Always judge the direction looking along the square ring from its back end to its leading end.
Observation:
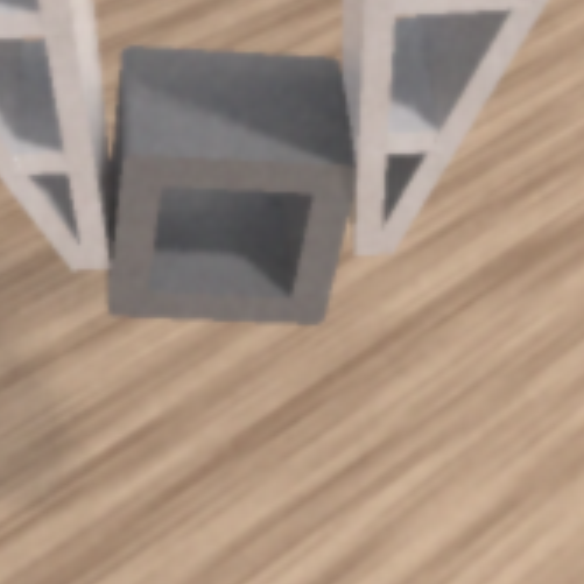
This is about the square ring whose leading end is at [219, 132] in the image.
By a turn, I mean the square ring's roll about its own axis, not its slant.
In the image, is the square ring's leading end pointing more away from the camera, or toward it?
Away

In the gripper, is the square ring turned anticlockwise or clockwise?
Clockwise
